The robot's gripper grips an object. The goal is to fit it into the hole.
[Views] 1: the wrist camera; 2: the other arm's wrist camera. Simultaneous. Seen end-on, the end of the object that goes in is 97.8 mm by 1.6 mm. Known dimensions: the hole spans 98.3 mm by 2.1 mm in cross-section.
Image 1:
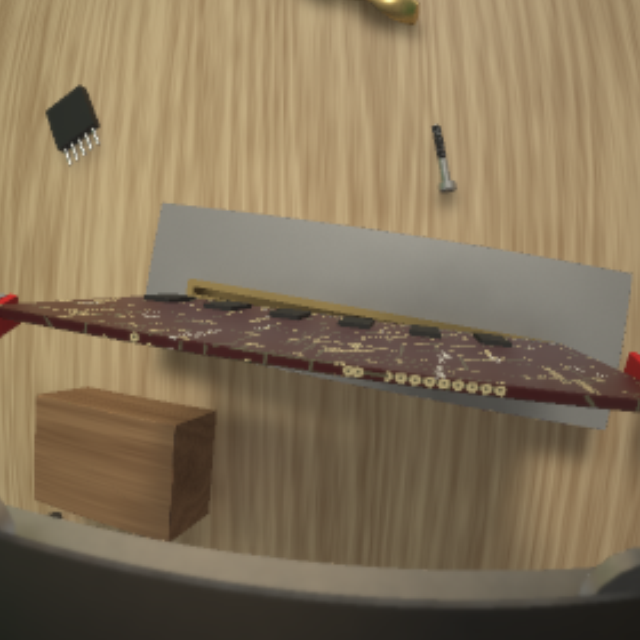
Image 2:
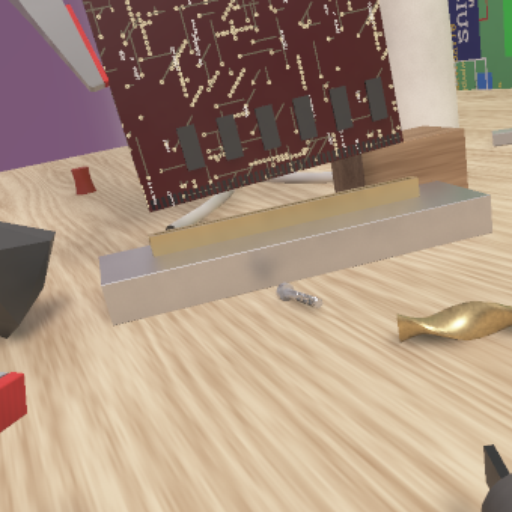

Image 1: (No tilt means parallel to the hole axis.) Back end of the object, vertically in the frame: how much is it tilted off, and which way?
5°, down

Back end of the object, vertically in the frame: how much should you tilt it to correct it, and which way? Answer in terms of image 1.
5°, up

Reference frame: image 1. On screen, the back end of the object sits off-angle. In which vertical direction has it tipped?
Down

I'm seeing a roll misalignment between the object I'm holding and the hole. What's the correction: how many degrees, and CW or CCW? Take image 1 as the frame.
3° CW

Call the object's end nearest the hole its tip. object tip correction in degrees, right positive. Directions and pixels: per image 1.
2

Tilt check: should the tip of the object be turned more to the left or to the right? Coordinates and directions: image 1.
right

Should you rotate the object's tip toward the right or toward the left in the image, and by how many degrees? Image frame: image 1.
Toward the right, 2°
